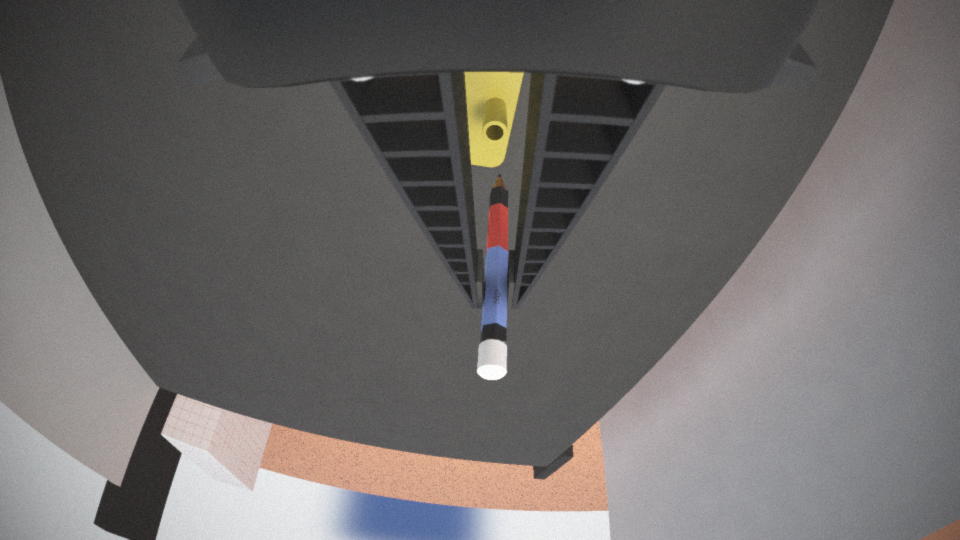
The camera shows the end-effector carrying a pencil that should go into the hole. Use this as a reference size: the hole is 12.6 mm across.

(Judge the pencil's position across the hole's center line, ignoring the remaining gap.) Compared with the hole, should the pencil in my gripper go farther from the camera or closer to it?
It should go farther from the camera.

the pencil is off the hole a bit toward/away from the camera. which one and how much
toward, 6.4 mm

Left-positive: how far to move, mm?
3.3 mm

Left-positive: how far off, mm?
-3.3 mm

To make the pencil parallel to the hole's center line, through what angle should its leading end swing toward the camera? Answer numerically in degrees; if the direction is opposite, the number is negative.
-3

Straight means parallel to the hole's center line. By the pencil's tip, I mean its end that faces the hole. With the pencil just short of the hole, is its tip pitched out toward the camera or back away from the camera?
Out toward the camera

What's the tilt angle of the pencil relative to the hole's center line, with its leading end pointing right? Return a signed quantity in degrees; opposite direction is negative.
+1
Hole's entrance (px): (494, 132)
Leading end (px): (499, 174)
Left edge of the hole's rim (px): (486, 132)
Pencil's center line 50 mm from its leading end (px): (497, 233)
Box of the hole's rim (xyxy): [486, 124, 503, 140]
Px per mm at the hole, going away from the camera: 1.2
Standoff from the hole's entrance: 70.2 mm
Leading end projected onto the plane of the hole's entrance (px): (499, 124)
